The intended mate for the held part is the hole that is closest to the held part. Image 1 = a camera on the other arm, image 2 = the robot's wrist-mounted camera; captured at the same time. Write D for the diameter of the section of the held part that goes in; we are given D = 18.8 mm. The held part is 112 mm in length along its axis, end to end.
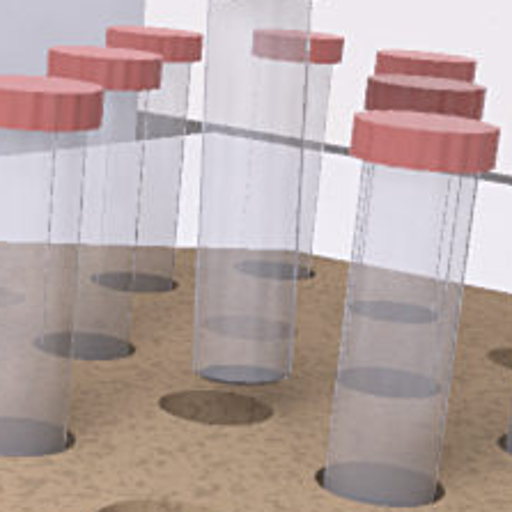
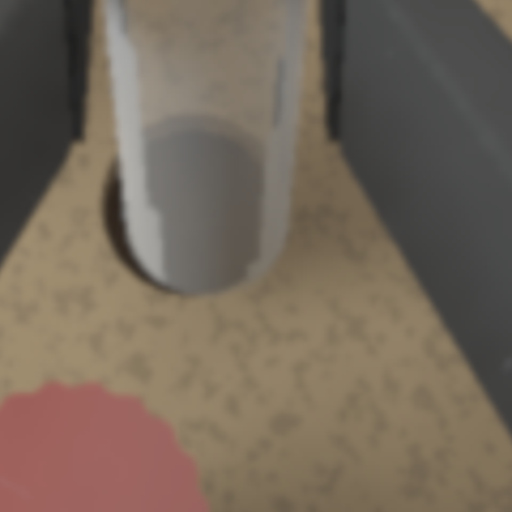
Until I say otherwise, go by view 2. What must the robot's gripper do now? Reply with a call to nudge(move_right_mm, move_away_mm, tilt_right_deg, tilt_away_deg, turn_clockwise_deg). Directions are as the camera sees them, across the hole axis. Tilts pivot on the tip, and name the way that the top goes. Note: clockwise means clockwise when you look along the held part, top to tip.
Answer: nudge(-1.8, 4.0, 0, -4, 0)
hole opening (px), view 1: (215, 407)
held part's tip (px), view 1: (241, 374)
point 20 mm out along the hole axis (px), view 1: (225, 306)
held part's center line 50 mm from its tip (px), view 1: (254, 110)
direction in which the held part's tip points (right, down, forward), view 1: [-0.03, 0.97, 0.25]
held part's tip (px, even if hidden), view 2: (207, 218)
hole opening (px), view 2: (192, 202)
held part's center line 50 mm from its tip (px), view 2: (206, 38)
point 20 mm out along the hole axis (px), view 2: (190, 151)
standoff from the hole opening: 7 mm
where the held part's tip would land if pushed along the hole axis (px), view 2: (207, 235)
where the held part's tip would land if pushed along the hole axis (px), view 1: (237, 410)
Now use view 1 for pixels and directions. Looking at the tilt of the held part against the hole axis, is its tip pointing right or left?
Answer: right
